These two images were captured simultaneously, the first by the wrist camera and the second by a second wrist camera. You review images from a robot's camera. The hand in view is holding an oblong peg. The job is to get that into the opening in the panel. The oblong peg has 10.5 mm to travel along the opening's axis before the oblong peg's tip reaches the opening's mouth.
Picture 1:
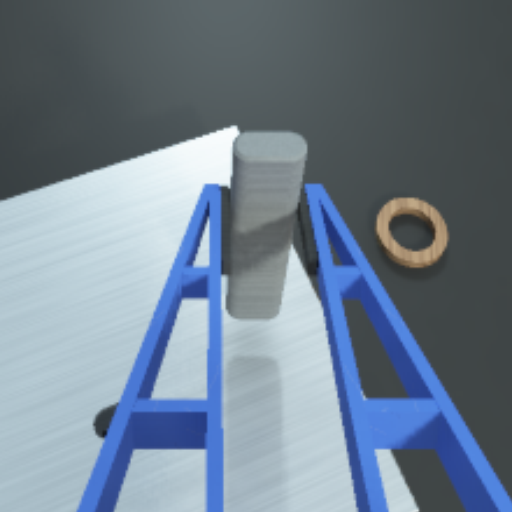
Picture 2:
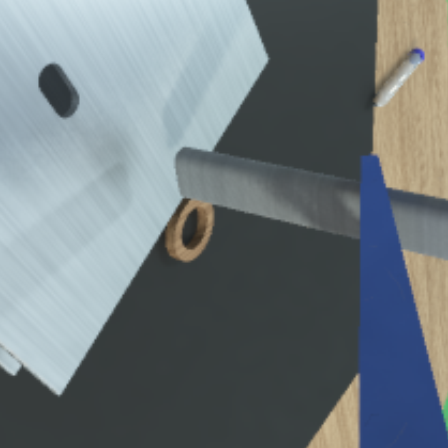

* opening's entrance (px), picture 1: (122, 417)
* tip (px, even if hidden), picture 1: (253, 307)
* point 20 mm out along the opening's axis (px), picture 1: (114, 391)
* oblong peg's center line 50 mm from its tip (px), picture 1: (262, 213)
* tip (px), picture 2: (182, 171)
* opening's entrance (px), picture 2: (59, 91)
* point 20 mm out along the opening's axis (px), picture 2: (129, 103)
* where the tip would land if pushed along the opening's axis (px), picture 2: (150, 164)
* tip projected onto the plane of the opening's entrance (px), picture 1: (251, 322)

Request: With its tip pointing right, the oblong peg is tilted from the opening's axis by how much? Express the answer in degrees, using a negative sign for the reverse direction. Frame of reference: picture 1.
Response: 0

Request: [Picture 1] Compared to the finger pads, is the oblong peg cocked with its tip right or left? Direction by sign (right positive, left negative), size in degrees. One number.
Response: 0

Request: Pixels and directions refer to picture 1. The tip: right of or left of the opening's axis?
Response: right

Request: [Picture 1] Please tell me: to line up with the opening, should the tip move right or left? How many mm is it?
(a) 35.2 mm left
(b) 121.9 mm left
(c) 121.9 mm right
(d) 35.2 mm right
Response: a

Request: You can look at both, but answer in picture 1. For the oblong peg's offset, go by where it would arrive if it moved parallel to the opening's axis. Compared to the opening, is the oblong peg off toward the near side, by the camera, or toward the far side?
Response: Toward the far side, 19.5 mm.

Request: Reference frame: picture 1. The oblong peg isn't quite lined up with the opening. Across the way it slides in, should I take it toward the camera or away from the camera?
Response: toward

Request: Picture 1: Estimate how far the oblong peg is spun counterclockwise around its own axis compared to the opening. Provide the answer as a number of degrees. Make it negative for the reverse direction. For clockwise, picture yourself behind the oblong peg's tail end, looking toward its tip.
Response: -21
